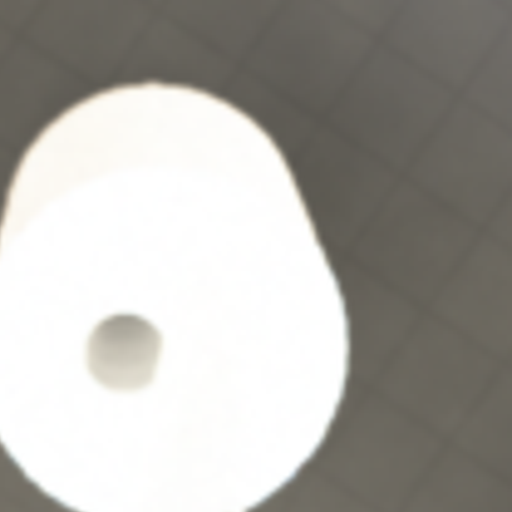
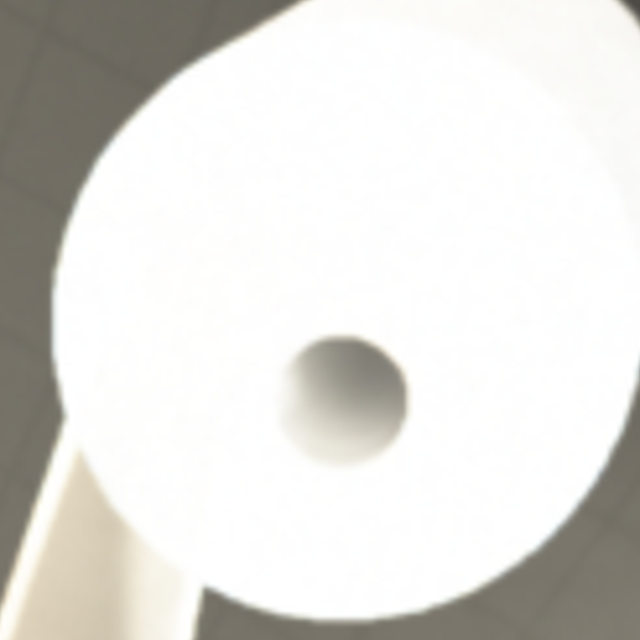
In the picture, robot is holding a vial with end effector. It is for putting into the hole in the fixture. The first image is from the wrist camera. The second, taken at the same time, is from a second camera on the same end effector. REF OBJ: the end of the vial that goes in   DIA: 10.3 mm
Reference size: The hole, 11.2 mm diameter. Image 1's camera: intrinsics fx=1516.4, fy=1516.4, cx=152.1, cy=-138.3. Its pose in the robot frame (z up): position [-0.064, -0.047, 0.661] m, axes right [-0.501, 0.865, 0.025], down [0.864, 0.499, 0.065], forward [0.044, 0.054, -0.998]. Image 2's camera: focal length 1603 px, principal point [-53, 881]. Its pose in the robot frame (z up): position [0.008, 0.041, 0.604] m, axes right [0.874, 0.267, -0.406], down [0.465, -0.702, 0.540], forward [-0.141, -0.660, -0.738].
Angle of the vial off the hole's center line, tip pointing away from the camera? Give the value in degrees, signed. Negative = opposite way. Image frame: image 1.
-9
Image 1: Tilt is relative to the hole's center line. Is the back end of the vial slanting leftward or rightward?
It slants leftward.
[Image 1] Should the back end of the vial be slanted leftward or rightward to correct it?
It should be slanted rightward.
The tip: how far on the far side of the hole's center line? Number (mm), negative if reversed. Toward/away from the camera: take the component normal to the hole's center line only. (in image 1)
-8.6
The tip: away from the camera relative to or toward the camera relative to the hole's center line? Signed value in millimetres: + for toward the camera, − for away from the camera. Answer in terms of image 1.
+8.6
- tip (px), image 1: [218, 292]
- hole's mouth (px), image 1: [124, 356]
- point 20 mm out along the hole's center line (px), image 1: [126, 426]
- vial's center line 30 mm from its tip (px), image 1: [196, 442]
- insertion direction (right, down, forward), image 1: [-0.02, -0.07, 1.00]
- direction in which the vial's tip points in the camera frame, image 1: [0.12, -0.24, 0.96]
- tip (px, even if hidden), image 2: [184, 291]
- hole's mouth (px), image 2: [338, 407]
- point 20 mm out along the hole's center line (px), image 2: [274, 499]
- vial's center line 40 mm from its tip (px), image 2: [114, 558]
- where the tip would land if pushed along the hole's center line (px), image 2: [202, 274]
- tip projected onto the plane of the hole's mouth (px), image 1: [216, 278]
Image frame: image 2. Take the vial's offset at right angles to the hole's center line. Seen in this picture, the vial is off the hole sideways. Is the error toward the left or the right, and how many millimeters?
Toward the left, 12.1 mm
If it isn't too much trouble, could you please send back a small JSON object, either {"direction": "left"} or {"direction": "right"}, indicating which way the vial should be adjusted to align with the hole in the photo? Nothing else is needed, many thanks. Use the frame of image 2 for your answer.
{"direction": "right"}
